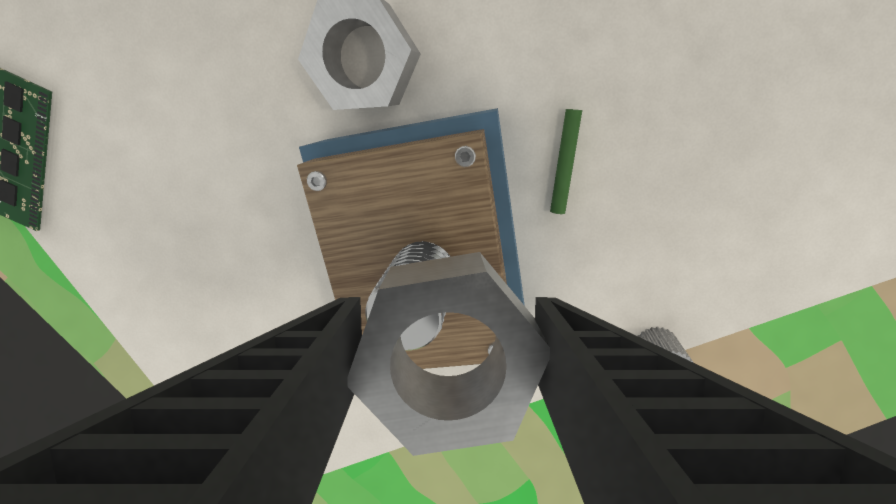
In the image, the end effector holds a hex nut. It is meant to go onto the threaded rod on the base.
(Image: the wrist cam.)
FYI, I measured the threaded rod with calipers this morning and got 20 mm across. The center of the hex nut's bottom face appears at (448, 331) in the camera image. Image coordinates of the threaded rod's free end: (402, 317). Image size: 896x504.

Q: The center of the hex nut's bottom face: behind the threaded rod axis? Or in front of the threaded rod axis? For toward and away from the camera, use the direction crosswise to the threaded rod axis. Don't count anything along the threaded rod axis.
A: in front
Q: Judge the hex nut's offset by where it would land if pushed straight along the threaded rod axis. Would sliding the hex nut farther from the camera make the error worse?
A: No
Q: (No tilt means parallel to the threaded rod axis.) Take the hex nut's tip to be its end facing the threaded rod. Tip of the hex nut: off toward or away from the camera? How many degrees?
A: Away, 10°
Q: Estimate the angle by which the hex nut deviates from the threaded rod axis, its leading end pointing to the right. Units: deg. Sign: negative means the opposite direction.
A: -4
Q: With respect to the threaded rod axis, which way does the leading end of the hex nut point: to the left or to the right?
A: left
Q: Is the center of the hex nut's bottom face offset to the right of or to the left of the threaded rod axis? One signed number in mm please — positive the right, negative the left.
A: 10.8
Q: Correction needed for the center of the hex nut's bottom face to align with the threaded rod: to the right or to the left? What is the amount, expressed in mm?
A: left, 10.8 mm
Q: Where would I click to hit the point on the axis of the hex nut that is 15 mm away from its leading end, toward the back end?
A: (448, 362)
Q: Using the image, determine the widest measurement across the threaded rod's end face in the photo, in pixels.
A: 73 px
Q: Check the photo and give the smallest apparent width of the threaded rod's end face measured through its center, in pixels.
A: 64 px
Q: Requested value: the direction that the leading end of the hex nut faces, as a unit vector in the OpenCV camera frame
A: [0.00, -0.20, 0.98]
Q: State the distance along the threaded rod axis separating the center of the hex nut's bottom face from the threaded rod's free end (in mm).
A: 12.9 mm
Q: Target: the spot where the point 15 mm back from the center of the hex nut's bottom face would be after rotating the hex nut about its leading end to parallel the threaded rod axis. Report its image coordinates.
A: (438, 373)
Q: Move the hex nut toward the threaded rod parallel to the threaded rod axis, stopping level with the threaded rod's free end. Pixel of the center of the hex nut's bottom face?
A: (454, 304)
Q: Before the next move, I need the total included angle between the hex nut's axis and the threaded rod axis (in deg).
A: 11°
